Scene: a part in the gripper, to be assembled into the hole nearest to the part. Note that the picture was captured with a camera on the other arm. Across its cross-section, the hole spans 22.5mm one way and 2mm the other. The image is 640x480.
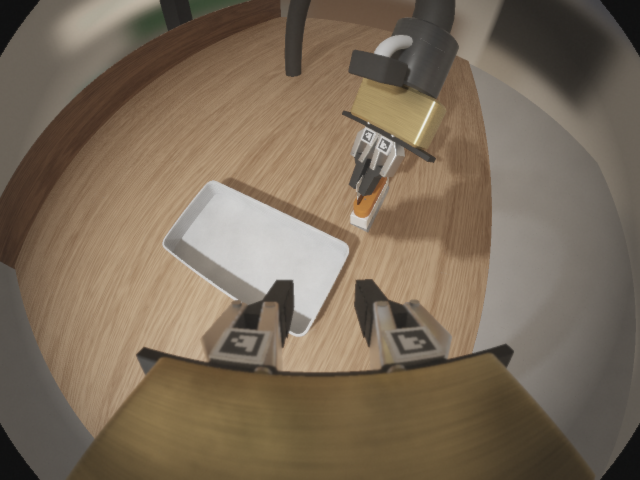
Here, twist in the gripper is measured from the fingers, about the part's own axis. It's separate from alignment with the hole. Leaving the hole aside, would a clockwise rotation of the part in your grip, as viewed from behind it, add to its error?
No
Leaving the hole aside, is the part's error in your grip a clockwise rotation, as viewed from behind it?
No
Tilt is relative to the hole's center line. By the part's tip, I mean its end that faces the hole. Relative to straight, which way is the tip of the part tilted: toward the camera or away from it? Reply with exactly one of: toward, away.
toward
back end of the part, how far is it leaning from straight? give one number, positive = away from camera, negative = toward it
+6°
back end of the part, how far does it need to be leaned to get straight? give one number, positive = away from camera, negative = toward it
-6°
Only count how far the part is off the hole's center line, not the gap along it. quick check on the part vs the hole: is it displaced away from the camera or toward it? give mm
toward the camera, 2.7 mm
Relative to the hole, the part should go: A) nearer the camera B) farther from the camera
B
